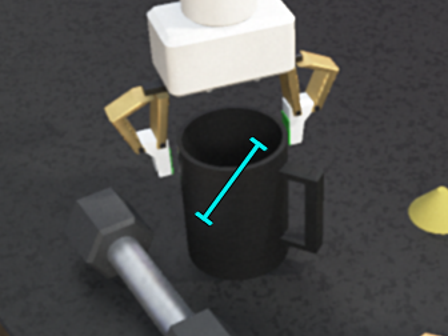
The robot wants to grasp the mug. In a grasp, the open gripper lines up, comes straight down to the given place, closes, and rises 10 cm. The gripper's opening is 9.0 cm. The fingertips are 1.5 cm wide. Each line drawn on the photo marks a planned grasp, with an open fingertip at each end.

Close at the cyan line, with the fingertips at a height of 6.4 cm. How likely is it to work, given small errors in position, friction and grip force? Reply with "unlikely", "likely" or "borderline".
likely
